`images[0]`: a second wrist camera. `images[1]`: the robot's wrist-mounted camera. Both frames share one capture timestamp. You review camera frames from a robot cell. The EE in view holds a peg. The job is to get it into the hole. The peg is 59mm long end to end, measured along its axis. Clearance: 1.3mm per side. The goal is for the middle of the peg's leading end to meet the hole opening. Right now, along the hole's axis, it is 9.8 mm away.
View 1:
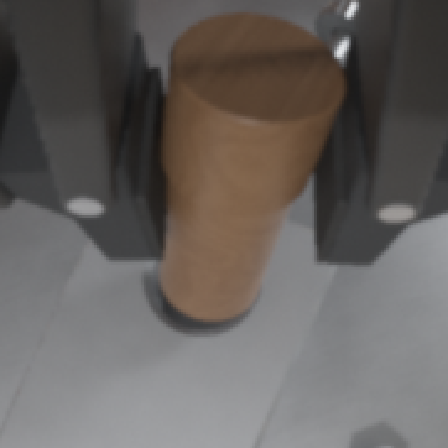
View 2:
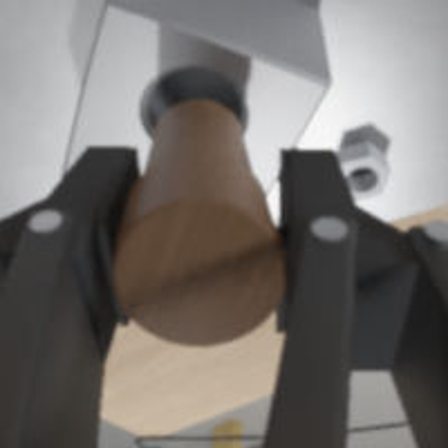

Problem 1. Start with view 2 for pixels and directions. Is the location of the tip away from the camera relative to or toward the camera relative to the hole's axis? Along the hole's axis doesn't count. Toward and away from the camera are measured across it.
Away
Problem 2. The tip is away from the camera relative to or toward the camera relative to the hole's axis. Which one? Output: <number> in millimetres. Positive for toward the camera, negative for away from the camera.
-1.2
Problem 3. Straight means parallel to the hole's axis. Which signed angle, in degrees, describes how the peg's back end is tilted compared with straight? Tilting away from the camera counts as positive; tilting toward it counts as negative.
-17°
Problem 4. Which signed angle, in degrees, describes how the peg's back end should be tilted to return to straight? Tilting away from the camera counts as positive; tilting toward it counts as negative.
+17°
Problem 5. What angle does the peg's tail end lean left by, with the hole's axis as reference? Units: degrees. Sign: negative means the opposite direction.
-4
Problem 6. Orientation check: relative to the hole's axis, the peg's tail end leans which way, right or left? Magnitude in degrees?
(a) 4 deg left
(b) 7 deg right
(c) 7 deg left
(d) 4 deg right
d
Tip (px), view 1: (210, 274)
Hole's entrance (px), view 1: (202, 276)
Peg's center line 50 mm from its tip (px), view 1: (249, 107)
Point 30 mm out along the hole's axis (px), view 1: (193, 237)
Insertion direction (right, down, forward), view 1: [-0.04, 0.17, 0.98]
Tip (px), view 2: (198, 144)
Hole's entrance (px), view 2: (193, 115)
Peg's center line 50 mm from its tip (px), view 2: (199, 249)
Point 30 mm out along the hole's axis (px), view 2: (174, 192)
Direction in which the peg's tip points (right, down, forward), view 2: [-0.13, -0.41, 0.90]
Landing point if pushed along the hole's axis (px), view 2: (203, 122)
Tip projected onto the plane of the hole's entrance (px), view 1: (212, 285)
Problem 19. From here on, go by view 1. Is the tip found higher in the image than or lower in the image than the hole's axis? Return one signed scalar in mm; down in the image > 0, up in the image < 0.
2.0
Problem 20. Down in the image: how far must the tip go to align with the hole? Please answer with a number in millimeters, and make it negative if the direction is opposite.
-2.0
